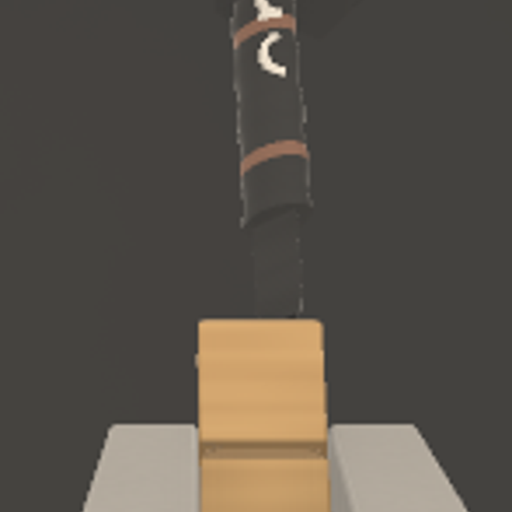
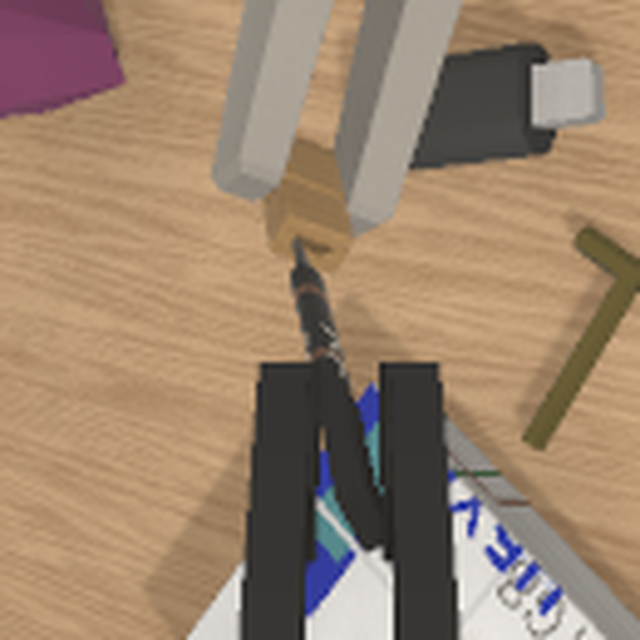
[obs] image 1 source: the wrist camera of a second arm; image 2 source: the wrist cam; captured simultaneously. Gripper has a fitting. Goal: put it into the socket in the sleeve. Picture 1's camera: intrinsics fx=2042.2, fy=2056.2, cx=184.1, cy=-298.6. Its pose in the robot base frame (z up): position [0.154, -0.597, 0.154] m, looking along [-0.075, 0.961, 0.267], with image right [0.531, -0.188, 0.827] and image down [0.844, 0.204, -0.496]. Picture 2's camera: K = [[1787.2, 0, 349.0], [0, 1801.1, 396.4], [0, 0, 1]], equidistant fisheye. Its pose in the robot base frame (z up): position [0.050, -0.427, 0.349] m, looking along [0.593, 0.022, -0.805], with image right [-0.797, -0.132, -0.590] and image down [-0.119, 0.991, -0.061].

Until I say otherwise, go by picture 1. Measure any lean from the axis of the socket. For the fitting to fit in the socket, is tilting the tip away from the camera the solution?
No
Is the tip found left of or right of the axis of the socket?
Right
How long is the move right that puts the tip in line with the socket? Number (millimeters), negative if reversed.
-2.0
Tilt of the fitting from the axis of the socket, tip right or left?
Right
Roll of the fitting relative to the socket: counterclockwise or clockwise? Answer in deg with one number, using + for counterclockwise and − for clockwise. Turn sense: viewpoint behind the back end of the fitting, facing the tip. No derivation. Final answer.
-41
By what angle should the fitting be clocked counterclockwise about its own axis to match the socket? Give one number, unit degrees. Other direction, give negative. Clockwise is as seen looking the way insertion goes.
41
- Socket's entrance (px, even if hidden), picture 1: [258, 337]
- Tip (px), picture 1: [284, 321]
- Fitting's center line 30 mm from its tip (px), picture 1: [262, 2]
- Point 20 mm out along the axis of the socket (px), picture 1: [252, 116]
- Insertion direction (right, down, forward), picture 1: [0.00, 0.68, -0.73]
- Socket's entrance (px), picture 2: [312, 247]
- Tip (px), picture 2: [298, 247]
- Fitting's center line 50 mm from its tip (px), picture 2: [362, 511]
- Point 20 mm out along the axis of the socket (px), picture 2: [328, 341]
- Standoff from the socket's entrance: 1.3 mm
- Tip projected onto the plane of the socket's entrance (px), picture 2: [297, 241]
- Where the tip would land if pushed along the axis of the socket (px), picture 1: [284, 336]
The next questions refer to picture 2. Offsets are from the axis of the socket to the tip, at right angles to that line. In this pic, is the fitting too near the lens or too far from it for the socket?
Too near
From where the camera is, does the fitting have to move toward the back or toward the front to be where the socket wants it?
back
